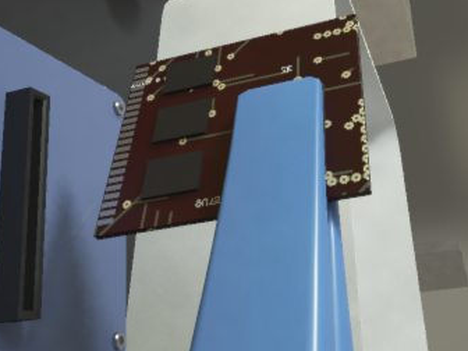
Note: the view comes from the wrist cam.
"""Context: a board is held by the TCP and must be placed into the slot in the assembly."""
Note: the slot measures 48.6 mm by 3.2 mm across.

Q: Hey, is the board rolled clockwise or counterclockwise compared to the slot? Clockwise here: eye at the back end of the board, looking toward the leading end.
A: clockwise
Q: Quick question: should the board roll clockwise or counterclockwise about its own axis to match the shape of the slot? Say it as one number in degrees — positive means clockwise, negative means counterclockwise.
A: -20
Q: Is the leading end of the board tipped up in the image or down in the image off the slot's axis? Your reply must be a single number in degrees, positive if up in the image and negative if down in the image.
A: 0
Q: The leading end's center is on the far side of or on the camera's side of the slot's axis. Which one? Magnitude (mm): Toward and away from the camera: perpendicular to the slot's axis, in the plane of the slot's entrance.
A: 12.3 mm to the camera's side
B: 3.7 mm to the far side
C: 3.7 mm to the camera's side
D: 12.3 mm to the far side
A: B
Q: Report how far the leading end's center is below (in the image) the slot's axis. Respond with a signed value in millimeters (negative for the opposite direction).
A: -8.3
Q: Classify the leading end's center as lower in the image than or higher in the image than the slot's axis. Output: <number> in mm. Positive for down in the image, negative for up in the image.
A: -8.3
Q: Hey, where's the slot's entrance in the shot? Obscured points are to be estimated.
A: (35, 197)
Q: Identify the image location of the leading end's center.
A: (118, 143)
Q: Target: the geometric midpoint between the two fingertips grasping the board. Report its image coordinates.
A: (285, 96)
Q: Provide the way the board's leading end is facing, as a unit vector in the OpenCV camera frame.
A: [-0.95, 0.19, 0.23]
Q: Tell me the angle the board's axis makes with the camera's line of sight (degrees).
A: 59
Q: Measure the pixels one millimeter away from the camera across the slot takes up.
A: 3.1
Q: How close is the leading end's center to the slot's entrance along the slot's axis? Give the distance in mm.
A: 20.9 mm
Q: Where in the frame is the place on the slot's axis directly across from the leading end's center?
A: (116, 182)
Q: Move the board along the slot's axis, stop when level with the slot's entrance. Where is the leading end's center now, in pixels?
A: (39, 159)
